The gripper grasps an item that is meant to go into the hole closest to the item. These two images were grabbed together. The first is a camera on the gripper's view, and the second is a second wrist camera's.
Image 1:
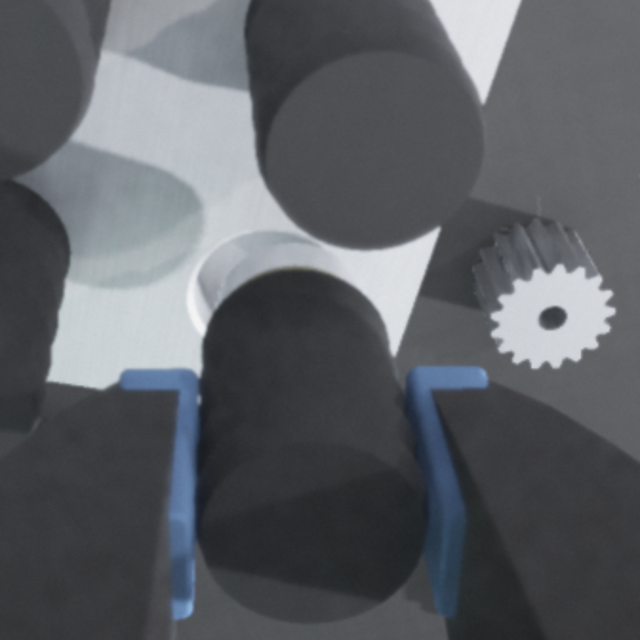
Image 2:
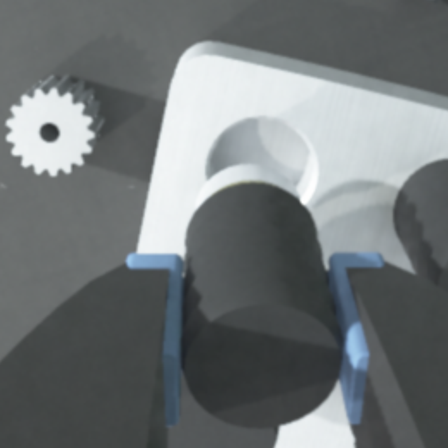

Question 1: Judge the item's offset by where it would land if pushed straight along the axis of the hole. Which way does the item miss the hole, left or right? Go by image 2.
left

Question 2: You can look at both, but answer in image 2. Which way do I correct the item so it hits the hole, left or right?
right

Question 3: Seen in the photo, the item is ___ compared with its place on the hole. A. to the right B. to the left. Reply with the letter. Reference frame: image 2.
B

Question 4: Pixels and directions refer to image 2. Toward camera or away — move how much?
5 mm toward the camera.

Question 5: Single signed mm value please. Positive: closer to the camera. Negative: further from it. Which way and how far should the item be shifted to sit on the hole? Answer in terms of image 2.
5

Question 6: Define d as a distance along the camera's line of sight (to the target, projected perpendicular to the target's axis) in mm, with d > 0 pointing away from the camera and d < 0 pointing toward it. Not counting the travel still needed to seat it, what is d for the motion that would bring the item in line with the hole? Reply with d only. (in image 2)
-5

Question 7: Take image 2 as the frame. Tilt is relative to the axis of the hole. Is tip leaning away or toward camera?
toward
